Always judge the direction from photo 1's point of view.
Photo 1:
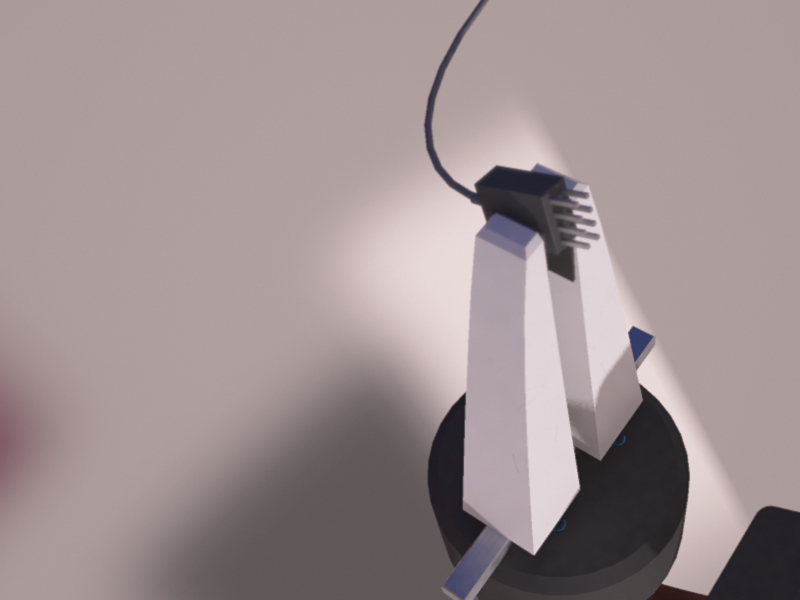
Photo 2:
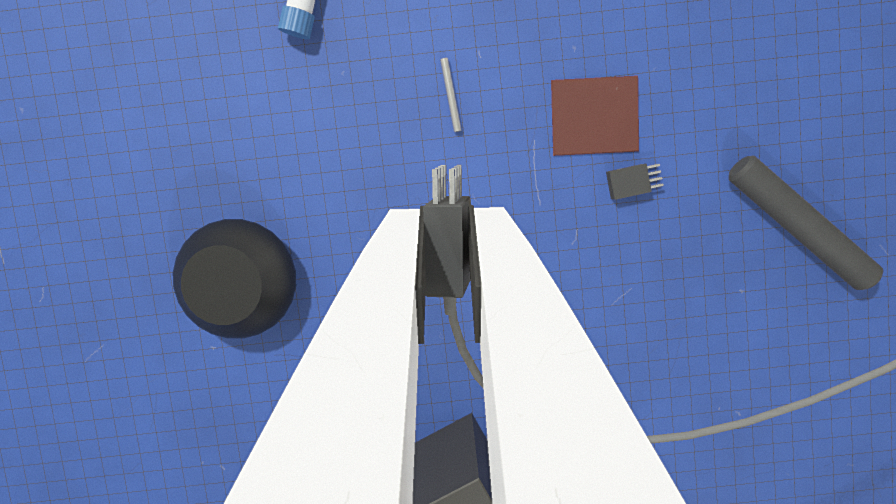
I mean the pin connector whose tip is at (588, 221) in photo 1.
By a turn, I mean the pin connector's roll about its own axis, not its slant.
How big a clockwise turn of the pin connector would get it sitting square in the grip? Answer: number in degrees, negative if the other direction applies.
-9
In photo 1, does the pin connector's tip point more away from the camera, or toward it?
toward
